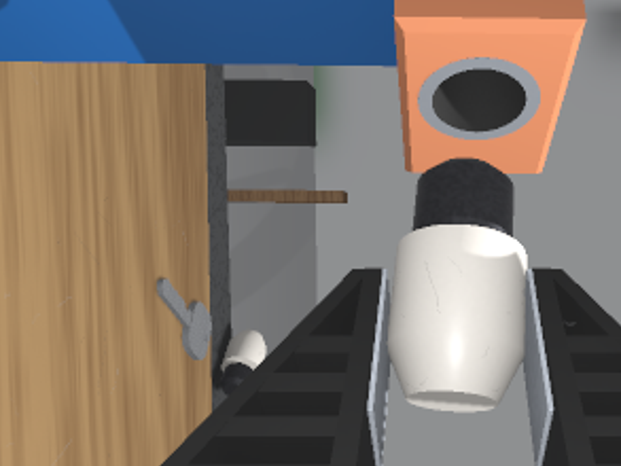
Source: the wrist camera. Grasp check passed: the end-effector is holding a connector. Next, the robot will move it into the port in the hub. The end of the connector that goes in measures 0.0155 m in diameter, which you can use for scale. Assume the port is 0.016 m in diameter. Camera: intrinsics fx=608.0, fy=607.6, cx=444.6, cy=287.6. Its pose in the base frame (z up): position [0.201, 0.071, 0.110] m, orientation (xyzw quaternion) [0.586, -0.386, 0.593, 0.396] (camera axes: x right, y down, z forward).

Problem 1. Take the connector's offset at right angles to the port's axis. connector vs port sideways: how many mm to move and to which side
2.4 mm, right
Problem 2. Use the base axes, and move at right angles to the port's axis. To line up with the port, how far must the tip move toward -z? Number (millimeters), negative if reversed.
-2.4
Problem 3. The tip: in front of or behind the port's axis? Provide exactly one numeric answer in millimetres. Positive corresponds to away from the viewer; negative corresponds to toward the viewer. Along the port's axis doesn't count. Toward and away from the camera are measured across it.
-0.2
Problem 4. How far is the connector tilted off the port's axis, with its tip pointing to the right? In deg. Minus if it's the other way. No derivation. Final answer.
4
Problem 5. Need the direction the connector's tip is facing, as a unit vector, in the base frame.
[1.00, 0.00, 0.07]
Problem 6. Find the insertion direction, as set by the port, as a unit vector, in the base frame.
[1.00, 0.00, 0.00]
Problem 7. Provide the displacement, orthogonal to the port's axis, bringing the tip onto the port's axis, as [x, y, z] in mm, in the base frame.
[0.0, -0.1, 2.4]
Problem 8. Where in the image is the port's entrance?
[478, 102]
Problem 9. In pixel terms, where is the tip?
[466, 177]
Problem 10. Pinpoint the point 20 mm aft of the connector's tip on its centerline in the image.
[458, 292]
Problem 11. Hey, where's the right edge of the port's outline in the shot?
[526, 100]
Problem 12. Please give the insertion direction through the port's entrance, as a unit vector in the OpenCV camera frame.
[0.00, -0.92, 0.39]
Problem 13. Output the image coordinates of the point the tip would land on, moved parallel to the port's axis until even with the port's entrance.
[464, 102]
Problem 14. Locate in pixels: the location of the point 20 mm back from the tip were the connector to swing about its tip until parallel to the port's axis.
[467, 292]
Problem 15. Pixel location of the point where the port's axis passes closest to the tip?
[480, 177]
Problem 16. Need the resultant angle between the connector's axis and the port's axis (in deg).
4 deg
